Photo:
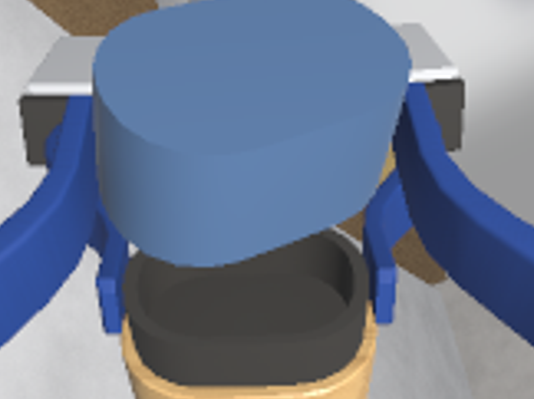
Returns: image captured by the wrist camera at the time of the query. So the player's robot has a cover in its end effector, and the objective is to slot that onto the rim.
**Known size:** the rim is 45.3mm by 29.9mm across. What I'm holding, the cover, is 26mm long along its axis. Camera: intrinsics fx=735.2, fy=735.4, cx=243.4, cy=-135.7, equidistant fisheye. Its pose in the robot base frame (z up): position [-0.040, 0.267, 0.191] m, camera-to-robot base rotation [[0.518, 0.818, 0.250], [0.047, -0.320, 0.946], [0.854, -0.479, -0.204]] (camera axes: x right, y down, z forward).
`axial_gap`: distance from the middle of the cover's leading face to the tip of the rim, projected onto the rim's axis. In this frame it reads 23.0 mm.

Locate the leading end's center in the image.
(242, 172)
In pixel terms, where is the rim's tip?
(245, 280)
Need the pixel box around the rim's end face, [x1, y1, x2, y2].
[123, 222, 369, 345]
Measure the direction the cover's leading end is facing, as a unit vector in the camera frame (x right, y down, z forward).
[-0.09, 0.91, 0.40]
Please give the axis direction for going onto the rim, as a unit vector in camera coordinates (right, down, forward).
[0.03, 0.95, 0.32]
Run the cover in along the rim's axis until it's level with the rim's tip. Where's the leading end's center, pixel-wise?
(246, 258)
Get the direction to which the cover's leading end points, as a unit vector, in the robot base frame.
[0.80, 0.09, -0.59]
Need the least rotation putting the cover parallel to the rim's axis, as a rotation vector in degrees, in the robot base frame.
[-2, -7, -4]
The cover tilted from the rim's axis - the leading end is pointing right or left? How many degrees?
Left, 7°
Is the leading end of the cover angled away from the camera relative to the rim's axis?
Yes
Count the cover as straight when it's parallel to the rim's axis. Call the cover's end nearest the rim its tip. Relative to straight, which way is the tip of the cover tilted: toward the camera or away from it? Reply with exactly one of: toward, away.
away
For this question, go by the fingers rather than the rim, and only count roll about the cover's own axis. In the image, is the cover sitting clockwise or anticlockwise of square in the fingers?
anticlockwise
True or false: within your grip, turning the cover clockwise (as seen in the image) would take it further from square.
False
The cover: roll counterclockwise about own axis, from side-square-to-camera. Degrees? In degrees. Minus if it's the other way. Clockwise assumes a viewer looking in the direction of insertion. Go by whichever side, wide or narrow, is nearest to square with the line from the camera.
+33
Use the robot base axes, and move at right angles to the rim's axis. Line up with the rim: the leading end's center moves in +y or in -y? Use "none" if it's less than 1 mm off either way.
-y
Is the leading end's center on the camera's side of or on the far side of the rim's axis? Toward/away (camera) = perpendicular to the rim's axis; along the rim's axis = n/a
Far side
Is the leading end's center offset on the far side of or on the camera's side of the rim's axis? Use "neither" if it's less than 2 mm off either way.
Far side
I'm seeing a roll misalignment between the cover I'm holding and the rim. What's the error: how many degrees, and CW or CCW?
26° CCW
